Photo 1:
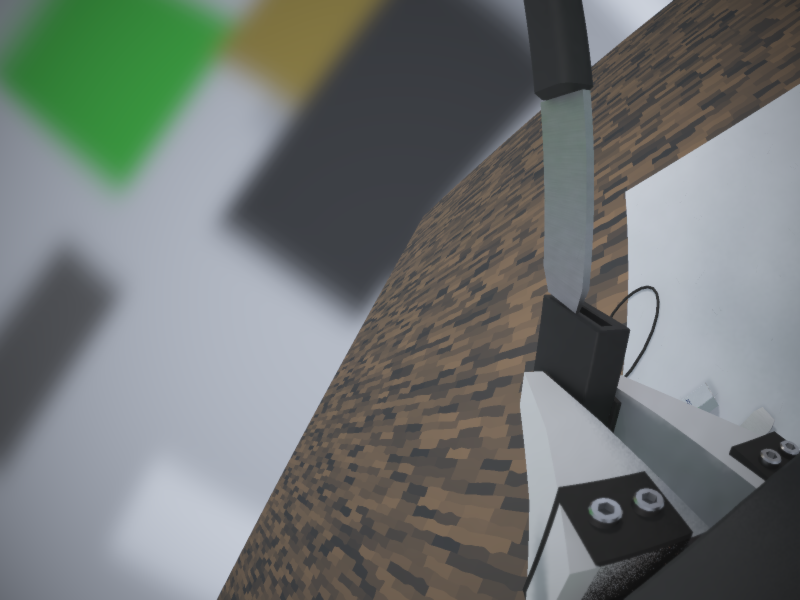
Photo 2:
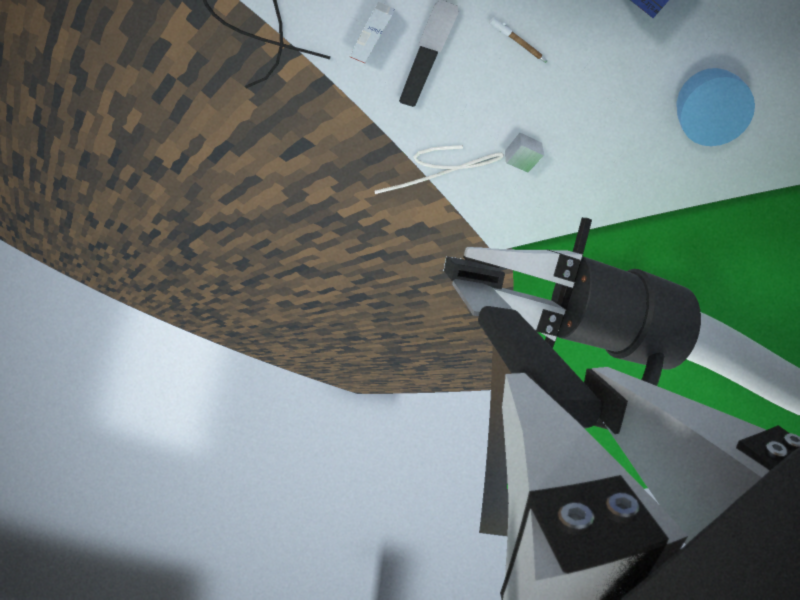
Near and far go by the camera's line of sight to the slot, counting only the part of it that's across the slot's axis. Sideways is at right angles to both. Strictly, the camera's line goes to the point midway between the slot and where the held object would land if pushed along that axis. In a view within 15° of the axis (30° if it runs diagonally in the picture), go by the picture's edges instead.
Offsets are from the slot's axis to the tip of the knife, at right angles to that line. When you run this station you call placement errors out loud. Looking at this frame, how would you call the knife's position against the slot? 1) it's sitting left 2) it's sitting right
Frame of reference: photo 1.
1
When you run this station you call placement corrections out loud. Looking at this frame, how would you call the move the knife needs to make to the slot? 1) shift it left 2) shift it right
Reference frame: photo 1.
2
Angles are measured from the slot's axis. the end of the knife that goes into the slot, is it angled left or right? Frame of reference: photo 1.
right
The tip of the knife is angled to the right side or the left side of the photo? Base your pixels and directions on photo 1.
It is angled to the right side.
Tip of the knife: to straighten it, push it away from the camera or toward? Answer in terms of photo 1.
Toward
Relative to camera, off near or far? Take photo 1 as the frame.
Far
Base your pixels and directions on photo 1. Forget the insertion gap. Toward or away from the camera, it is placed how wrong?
Too far away from the camera
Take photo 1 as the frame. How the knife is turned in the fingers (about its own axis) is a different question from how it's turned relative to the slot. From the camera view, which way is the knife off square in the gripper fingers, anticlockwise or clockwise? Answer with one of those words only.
clockwise
